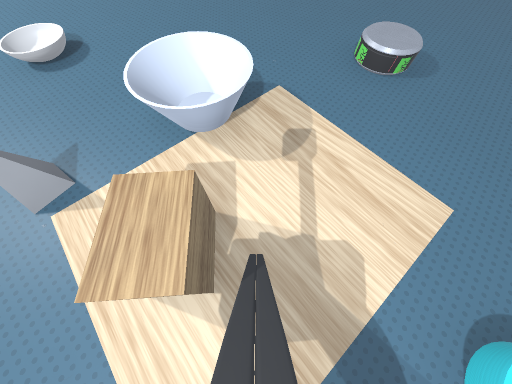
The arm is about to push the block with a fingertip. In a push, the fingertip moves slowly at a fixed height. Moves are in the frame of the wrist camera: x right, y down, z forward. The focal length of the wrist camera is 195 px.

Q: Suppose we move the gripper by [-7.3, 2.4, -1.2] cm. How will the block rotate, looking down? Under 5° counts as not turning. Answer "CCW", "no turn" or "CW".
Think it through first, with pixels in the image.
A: The push goes from [256, 260] to [152, 299].
In the image, it goes mostly left.
The center of mass is at [169, 241]. Projected to the push's height, it's at [175, 244].
The push's line passes below the center of mass.
Pushing left, below the center of mass, turns it clockwise.
Answer: CW
